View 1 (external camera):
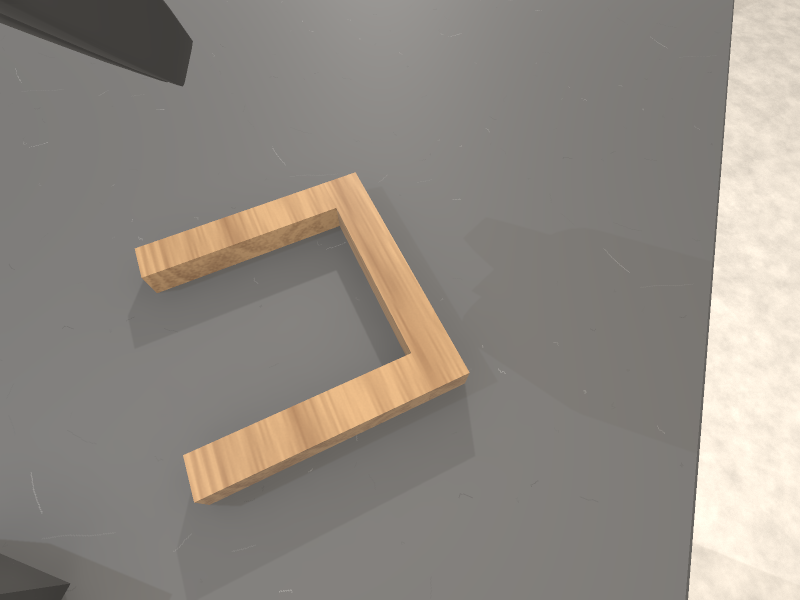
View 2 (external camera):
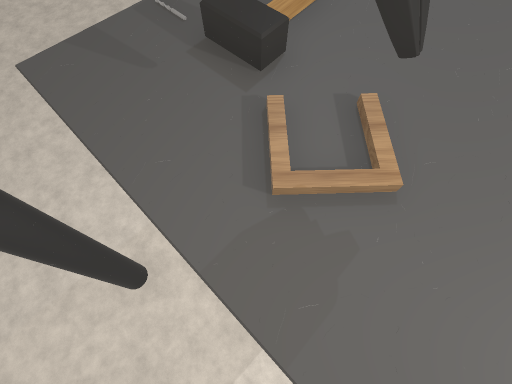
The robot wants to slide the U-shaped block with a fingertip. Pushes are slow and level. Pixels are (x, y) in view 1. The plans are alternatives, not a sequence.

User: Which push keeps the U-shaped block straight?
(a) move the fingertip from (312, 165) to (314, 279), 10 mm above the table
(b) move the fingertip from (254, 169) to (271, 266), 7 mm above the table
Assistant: (a)

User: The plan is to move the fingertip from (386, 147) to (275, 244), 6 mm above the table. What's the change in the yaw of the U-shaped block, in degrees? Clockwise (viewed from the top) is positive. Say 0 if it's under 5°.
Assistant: -25

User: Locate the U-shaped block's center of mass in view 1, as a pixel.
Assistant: (320, 302)

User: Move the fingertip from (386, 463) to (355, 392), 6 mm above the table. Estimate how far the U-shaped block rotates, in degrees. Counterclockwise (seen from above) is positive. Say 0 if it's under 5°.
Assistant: 0

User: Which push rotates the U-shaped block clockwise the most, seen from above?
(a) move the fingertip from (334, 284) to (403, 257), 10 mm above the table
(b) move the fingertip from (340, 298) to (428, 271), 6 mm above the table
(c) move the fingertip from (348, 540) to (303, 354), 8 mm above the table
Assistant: (c)

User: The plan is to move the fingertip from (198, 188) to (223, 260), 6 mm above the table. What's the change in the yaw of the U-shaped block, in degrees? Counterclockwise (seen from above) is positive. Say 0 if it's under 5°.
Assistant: 13

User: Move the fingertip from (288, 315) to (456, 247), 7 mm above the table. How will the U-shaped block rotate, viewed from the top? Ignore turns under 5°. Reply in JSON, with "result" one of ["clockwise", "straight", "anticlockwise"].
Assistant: {"result": "straight"}
